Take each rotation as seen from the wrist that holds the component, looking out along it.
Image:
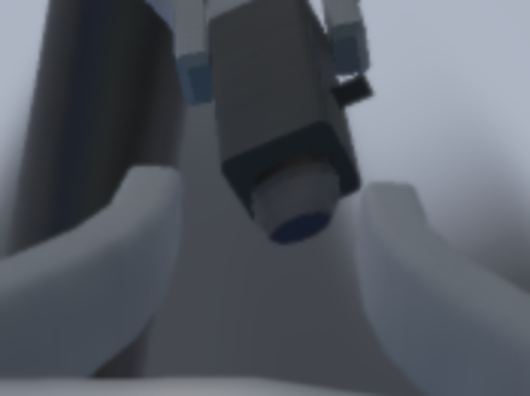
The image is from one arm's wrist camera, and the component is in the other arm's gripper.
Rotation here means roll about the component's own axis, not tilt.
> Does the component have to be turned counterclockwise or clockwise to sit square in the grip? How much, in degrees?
counterclockwise, 15°
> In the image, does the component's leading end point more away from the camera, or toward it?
toward
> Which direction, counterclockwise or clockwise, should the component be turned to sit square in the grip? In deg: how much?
counterclockwise, 15°
